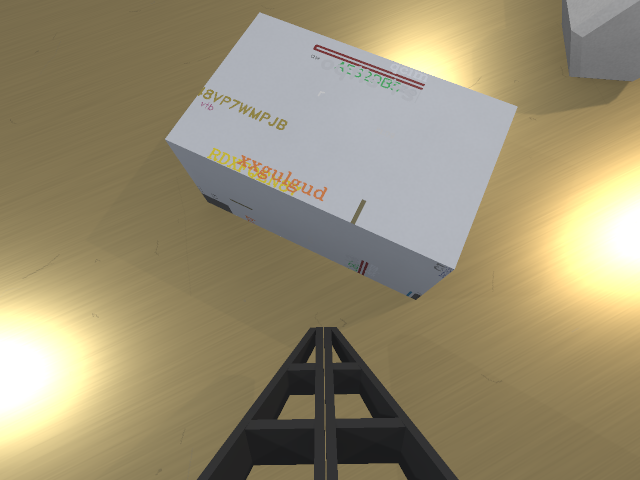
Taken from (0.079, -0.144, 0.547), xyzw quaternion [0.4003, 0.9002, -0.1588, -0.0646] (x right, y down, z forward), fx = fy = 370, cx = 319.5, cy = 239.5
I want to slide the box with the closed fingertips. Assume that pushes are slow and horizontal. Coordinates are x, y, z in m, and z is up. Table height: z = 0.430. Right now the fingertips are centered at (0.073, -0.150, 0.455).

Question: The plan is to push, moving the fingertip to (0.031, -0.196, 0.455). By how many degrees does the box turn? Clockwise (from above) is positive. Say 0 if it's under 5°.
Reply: 26
